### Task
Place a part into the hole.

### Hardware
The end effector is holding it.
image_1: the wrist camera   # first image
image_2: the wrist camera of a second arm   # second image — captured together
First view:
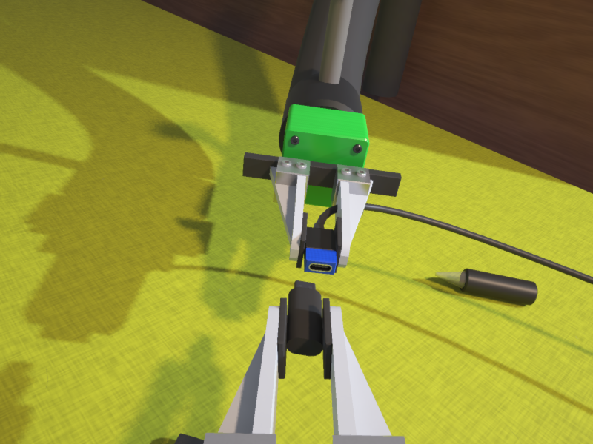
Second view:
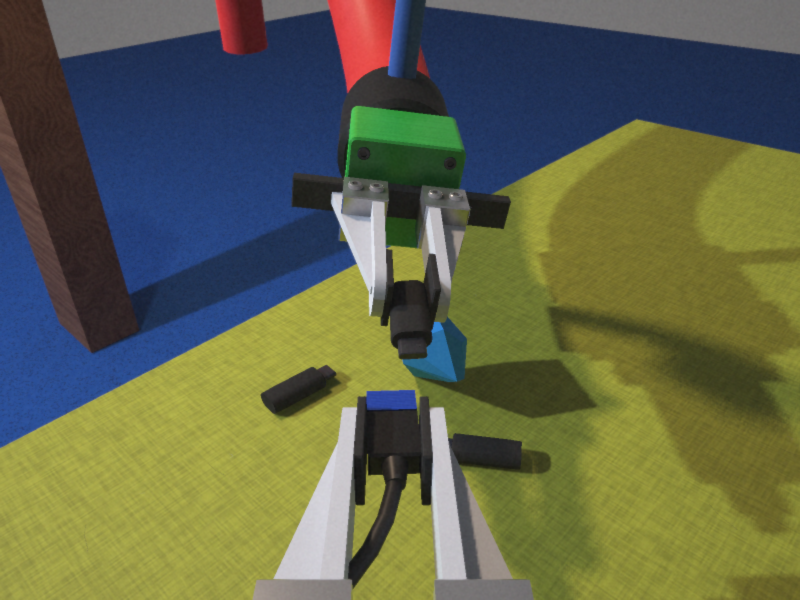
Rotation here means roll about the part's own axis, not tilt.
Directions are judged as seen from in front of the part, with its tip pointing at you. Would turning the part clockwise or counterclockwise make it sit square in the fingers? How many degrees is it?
Clockwise, 11 degrees

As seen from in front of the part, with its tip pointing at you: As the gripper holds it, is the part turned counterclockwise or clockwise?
Counterclockwise

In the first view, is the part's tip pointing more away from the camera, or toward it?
Away
